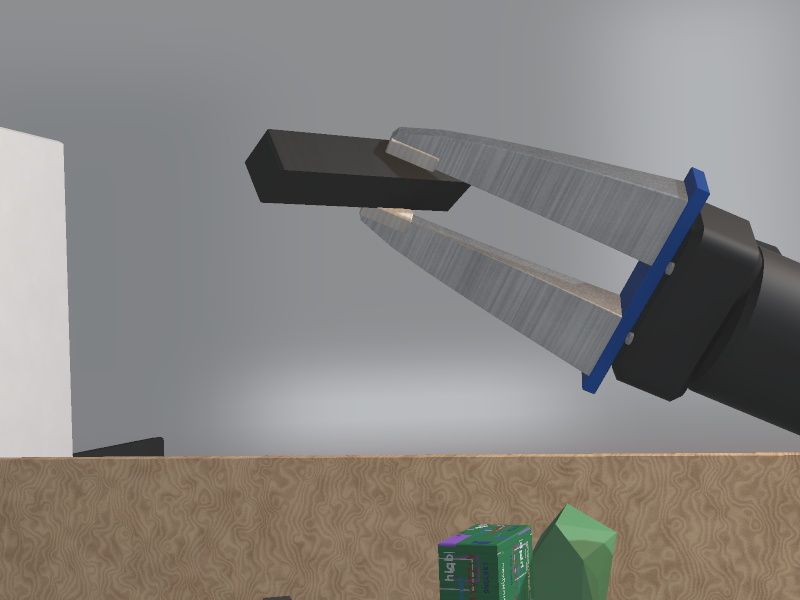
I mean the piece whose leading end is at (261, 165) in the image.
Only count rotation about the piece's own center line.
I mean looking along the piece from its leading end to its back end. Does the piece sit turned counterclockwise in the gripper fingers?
No

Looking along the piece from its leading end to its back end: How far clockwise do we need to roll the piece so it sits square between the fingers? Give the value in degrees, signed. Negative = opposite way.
-19

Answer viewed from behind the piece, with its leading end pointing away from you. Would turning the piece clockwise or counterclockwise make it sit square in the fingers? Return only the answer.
Clockwise
